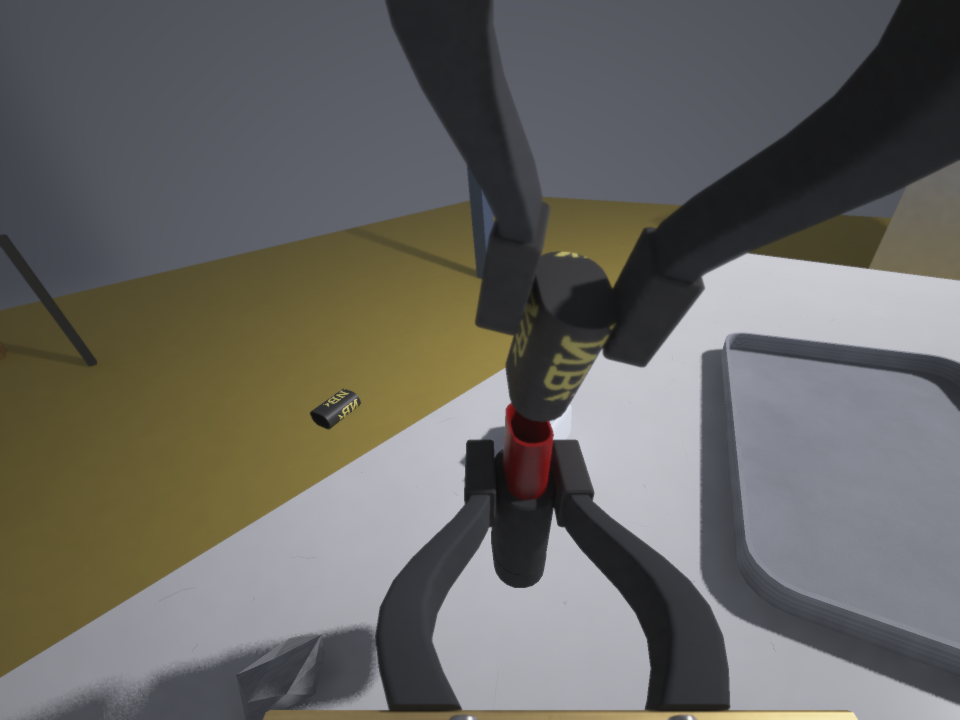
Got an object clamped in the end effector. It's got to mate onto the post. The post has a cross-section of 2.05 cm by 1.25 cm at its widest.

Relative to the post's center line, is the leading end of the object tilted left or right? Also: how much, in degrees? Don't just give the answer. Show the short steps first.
Leading end at (535, 383)
30 mm back along its center line: (569, 303)
If it were straight, that would be at (545, 279)
The difference has a component of 24.6 px right
At about 4.53 px/mm, that's 24.6 / 4.53 = 5.4 mm
Its back end leans asin(5.4 / 30) = 10° that way, so its leading end points left
So: Left, 10°
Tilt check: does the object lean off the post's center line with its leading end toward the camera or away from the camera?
Away
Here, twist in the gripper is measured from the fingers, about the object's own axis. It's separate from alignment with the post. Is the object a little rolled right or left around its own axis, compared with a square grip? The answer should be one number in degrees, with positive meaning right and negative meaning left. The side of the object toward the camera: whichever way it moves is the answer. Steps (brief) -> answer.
Across its leading end, its midline runs from (507, 383) to (563, 384)
Square in the fingers, that would run from (507, 376) to (563, 390)
So it's rolled about 16° right
So: 16
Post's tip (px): (528, 421)
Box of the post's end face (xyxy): [505, 400, 553, 446]
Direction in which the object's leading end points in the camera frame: [-0.13, 0.63, 0.76]
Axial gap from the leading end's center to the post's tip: 14.5 mm
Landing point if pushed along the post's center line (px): (531, 423)
